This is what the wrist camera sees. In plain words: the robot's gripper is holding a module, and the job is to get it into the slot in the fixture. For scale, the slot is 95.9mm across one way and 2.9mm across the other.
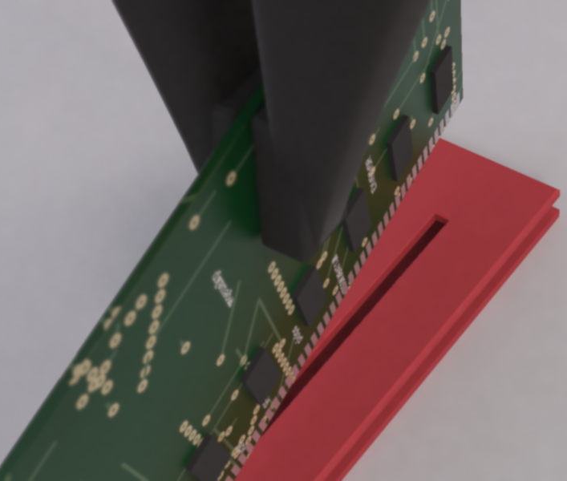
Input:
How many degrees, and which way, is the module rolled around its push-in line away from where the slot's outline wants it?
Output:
9° counterclockwise.
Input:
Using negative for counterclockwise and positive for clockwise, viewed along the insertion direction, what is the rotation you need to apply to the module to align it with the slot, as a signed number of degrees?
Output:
+9°
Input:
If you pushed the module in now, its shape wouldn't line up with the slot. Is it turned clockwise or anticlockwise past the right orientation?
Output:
It's turned anticlockwise past it.
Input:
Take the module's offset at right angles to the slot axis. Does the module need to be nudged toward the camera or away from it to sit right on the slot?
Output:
Toward it
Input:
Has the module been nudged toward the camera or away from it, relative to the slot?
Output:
Away from it
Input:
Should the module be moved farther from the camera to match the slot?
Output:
No
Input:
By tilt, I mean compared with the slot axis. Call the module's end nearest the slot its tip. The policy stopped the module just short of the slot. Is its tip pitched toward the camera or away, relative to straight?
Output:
Its tip is pitched away from the camera.
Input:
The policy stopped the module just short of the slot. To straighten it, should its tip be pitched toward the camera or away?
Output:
Its tip should be pitched toward the camera.
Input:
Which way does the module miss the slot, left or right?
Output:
right
